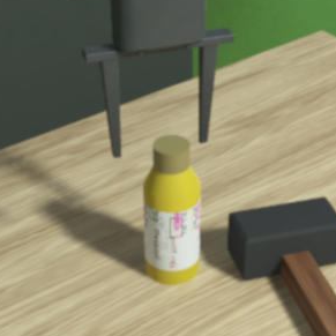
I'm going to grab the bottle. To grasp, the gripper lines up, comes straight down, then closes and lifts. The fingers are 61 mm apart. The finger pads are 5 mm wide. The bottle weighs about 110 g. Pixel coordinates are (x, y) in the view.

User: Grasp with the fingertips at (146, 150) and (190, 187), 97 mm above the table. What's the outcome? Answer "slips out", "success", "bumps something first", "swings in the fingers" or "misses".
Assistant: success
